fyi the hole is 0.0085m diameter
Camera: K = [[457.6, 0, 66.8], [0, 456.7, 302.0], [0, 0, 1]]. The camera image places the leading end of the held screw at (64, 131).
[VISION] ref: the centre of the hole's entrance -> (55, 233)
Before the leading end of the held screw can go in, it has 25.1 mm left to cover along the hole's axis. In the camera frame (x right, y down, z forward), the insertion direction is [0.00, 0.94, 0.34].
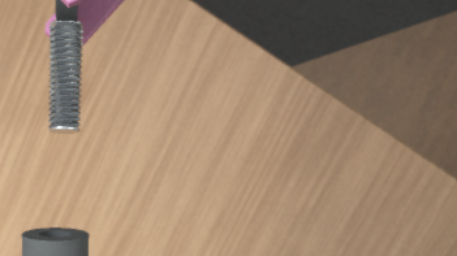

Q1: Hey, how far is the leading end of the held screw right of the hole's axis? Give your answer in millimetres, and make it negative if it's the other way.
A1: 2.3

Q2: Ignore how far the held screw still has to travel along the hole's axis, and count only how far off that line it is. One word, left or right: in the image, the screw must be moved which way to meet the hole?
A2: left

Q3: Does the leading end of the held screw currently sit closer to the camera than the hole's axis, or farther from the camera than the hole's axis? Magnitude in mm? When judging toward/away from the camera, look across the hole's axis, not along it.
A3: Closer, 1.2 mm

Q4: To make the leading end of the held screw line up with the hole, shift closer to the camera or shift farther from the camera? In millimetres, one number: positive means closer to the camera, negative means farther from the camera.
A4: -1.2

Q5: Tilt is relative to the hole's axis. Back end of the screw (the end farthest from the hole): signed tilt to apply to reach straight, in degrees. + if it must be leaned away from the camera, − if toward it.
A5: -8°

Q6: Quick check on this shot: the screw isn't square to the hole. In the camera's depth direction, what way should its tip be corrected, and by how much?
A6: Away from the camera, 8°

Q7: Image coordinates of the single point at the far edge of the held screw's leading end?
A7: (64, 133)

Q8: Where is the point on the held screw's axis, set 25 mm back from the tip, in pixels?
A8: (66, 16)

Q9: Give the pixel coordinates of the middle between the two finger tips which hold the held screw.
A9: (55, 20)

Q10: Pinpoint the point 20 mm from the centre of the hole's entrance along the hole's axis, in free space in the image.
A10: (54, 153)

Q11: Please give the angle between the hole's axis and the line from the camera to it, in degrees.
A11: 79°

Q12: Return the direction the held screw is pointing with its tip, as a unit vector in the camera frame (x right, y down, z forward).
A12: [-0.02, 0.98, 0.21]

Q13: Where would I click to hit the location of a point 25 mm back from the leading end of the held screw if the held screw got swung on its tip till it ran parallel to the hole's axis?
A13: (64, 11)

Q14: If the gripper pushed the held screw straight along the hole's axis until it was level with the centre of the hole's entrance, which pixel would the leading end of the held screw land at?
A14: (64, 234)

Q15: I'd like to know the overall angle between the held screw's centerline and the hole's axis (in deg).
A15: 8°
